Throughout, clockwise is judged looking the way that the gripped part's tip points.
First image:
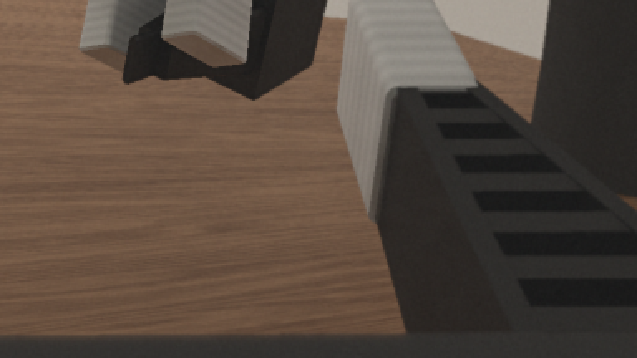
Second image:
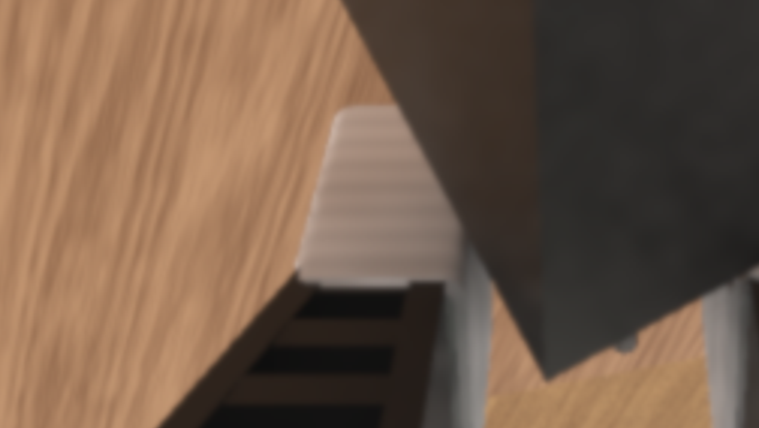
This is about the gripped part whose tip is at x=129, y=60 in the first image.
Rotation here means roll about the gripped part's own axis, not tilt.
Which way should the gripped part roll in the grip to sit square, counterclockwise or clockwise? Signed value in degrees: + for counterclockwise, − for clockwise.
-29
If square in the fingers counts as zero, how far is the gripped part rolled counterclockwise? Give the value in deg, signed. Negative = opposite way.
+29
